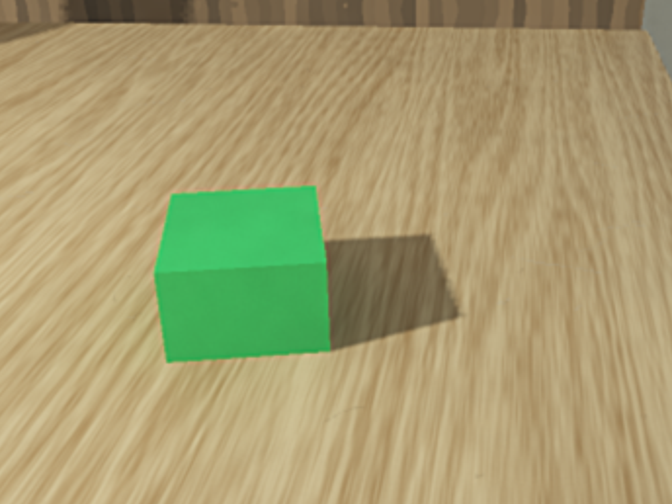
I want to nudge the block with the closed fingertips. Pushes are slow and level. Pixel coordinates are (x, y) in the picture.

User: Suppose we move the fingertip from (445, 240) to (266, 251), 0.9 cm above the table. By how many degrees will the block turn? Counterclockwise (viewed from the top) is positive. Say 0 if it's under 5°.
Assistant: 36
